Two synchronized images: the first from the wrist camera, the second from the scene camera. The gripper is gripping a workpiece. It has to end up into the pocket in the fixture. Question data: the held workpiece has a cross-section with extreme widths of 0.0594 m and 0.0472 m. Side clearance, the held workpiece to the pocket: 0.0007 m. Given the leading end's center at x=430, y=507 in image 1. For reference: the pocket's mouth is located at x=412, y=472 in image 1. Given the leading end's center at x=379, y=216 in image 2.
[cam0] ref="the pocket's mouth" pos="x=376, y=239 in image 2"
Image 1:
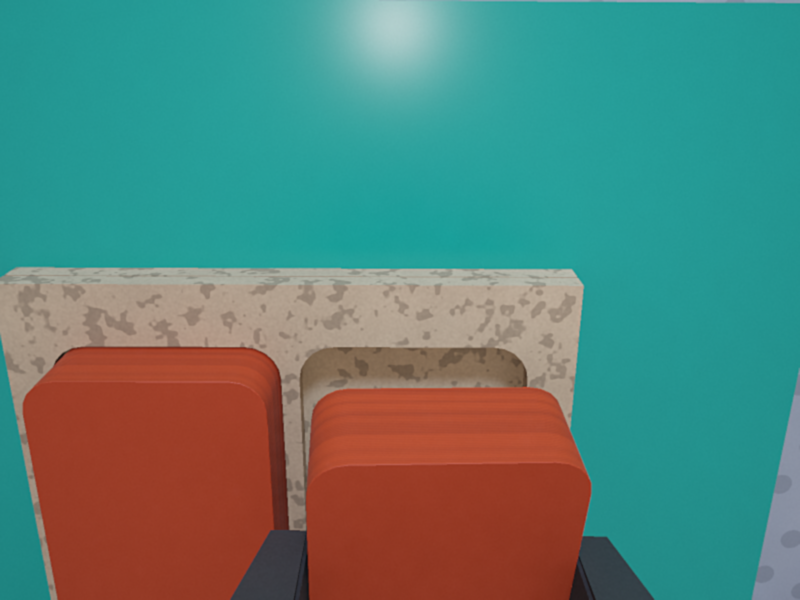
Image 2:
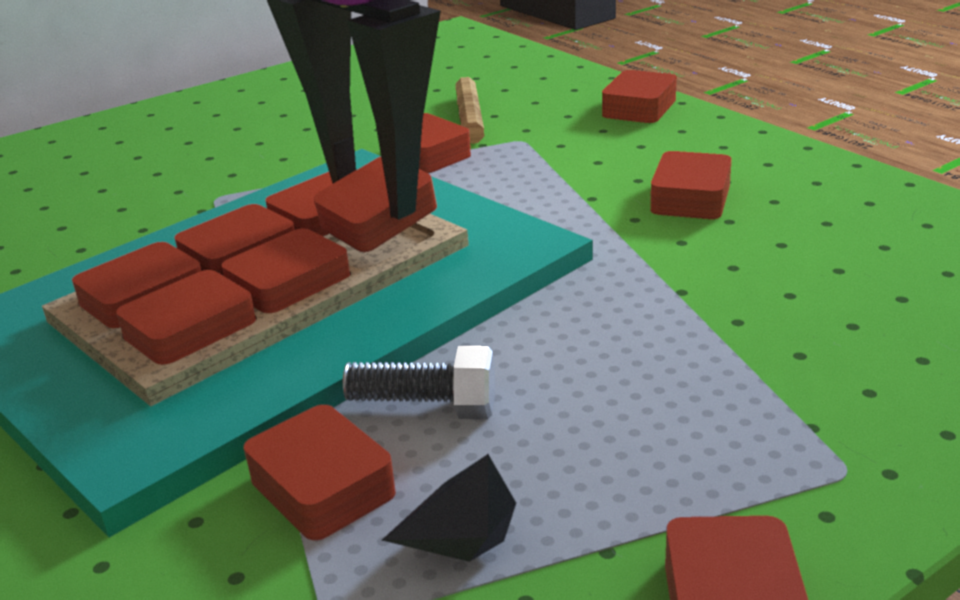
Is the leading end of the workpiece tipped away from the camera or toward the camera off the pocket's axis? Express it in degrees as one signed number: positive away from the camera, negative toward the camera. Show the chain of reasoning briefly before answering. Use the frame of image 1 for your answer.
Leading end at x=430, y=507
20 mm back along its center line: x=441, y=588
If it were straight, that would be at x=436, y=575
The difference has a component of 14.4 px away from the camera
At about 4.54 px/mm, that's 14.4 / 4.54 = 3.2 mm
Its tail end leans asin(3.2 / 20) = 9° that way, so its leading end points toward the camera
So: -9
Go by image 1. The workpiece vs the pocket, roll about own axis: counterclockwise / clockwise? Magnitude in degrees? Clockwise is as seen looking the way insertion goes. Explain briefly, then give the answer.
Across its leading end, its midline runs from x=313, y=509 to x=545, y=505
Matched to the pocket, that would run from x=313, y=511 to x=546, y=503
So it's rolled about 1° clockwise
So: clockwise, 1°
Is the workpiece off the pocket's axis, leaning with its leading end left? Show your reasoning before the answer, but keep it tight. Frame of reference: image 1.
Leading end at x=430, y=507
20 mm back along its center line: x=441, y=588
If it were straight, that would be at x=436, y=575
The difference has a component of 5.0 px right
At about 5.61 px/mm, that's 5.0 / 5.61 = 0.9 mm
Its tail end leans asin(0.9 / 20) = 3° that way, so its leading end points left
So: yes
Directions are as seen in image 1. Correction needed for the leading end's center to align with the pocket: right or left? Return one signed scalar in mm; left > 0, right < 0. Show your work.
Leading end at x=430, y=507, pocket at x=412, y=472
Gap along the axis ≈ 15.8 mm
Pushed straight in, it lands at x=427, y=464
Its miss has a component of 15.8 px right
Scale that way ≈ 4.5 px/mm
Offset = 15.8 / 4.5 = 3.5 mm
So: 3.5
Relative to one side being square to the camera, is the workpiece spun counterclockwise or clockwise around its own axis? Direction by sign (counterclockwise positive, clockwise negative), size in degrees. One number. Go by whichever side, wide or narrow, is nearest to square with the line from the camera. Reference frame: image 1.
-9
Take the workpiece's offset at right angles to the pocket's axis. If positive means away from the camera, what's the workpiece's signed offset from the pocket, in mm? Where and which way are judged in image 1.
-1.8 mm
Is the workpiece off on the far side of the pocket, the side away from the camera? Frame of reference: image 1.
No
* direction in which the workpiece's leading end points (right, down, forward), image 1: [-0.06, -0.49, 0.87]
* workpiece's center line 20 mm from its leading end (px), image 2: x=372, y=188
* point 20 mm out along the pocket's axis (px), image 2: x=372, y=209
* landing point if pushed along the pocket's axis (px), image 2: x=382, y=239
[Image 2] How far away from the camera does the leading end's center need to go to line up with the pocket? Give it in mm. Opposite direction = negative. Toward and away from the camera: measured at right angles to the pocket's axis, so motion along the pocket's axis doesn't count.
1.6
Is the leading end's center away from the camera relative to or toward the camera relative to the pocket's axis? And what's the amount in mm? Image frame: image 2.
toward, 1.6 mm
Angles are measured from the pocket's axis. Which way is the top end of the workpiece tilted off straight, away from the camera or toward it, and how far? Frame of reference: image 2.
Toward the camera, 8 degrees
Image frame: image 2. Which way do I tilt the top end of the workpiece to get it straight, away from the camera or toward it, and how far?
Away from the camera, 8 degrees
